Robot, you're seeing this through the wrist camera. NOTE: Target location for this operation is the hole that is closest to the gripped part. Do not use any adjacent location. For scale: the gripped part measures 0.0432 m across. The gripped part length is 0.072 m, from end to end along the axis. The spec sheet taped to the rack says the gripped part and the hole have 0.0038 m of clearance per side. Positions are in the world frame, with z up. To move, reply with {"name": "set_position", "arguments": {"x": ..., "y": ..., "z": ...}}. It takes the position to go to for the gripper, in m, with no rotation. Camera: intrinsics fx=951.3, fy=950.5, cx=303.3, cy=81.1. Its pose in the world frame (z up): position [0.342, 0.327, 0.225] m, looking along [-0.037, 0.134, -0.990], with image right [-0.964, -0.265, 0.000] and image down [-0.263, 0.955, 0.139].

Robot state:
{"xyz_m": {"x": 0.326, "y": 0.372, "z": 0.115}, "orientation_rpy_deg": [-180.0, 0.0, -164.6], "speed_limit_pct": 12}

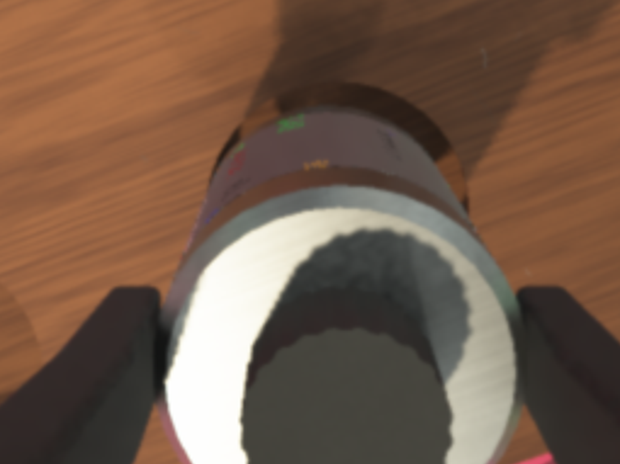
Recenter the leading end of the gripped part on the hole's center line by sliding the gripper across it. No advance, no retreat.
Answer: {"name": "set_position", "arguments": {"x": 0.323, "y": 0.374, "z": 0.115}}
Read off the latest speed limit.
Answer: 12%
